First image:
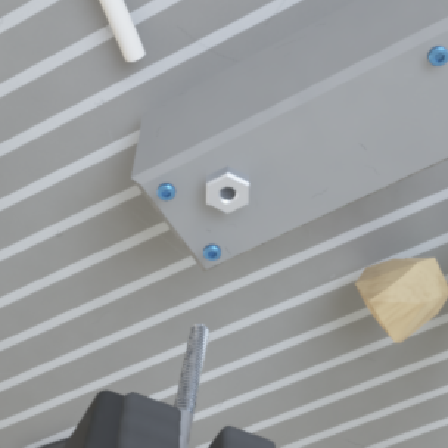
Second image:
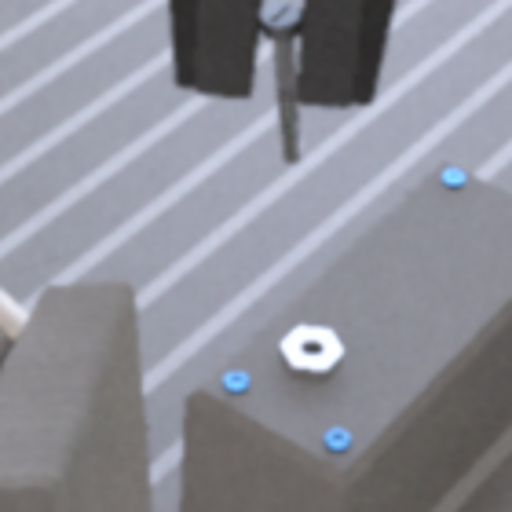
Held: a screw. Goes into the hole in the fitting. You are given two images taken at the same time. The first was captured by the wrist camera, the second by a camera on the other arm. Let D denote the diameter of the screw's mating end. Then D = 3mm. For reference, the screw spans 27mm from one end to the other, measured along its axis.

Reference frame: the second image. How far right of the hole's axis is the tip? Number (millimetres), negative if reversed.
-5.5
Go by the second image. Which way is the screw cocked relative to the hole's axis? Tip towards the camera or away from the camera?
away
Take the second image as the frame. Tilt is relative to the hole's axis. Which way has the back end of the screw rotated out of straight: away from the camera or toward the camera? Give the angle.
Toward the camera, 6°
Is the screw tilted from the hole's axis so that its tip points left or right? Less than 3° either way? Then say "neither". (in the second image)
right
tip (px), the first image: (200, 330)
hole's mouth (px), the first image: (227, 194)
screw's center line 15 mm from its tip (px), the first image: (182, 418)
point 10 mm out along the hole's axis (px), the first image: (228, 226)
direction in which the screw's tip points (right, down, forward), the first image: [0.14, -0.45, 0.88]
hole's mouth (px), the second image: (312, 347)
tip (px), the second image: (291, 157)
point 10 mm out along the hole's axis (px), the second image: (316, 300)
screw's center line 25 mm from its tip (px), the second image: (281, 25)
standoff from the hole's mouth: 37.8 mm
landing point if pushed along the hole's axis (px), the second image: (276, 345)
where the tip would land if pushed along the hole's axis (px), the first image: (203, 185)
